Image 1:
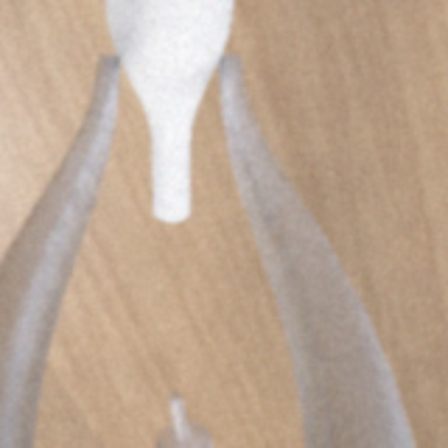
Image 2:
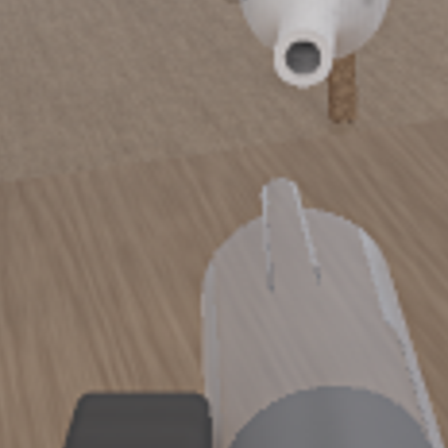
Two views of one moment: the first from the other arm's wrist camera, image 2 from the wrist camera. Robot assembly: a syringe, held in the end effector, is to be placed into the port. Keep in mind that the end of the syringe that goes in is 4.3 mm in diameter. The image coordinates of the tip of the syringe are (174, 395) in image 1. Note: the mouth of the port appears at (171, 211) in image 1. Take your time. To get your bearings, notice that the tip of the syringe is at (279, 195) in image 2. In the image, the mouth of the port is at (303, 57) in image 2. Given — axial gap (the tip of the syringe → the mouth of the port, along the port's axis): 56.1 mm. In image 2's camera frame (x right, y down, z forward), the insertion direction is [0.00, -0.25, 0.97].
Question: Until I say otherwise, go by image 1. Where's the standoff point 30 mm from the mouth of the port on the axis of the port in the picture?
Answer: (173, 316)
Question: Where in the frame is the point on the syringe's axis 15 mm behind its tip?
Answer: (181, 430)
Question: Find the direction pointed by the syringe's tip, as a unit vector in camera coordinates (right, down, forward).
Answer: [-0.13, -0.88, -0.45]
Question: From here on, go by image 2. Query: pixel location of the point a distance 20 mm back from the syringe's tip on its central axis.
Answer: (297, 297)
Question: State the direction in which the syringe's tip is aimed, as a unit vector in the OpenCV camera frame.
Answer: [-0.12, -0.31, 0.94]
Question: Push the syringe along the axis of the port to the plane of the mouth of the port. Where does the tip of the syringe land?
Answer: (303, 47)
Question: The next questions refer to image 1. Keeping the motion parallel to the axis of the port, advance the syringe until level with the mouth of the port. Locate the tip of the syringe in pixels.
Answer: (172, 214)
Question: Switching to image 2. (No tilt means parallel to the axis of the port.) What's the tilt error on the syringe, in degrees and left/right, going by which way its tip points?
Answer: 7° left
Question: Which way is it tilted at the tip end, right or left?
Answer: left
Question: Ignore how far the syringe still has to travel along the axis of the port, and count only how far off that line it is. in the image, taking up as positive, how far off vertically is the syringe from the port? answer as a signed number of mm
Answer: +1.4 mm
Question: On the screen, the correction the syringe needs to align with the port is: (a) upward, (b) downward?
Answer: (b) downward
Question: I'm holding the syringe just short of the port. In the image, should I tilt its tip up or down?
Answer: Down
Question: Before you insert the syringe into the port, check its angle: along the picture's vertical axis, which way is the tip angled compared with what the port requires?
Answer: Up
